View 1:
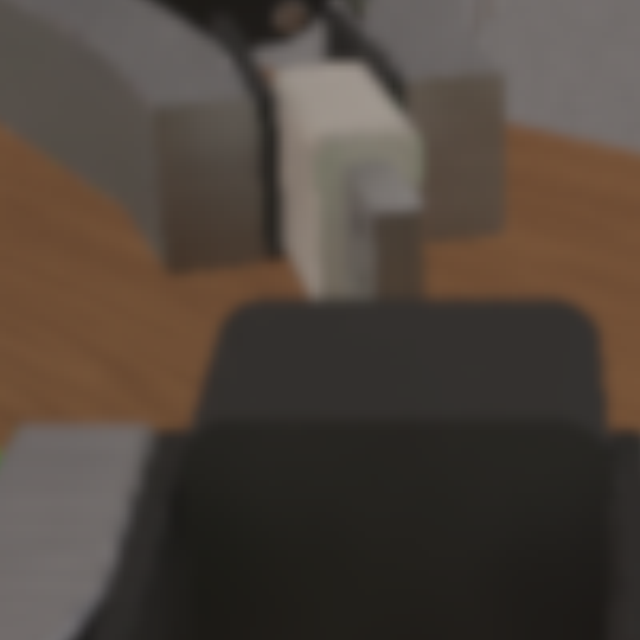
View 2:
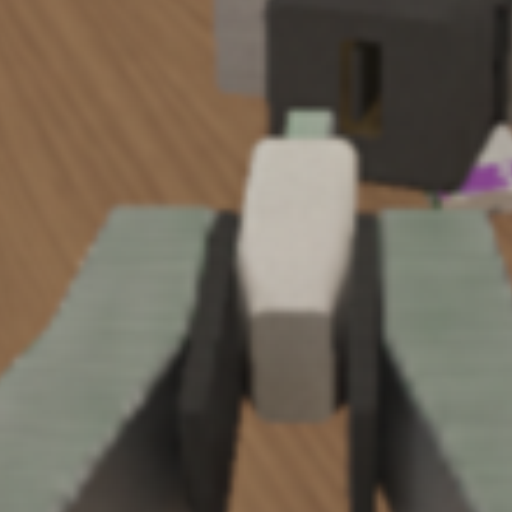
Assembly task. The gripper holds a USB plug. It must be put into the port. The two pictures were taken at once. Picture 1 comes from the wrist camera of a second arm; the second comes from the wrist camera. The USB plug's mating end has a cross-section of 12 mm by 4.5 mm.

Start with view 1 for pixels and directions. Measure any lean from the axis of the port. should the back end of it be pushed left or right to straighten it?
right
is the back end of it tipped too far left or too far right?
left
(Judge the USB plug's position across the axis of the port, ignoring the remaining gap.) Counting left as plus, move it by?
-2.4 mm
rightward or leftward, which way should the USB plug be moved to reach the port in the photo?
rightward
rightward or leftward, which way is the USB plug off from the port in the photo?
leftward
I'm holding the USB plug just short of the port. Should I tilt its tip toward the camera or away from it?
Away from the camera.
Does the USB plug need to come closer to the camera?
No.
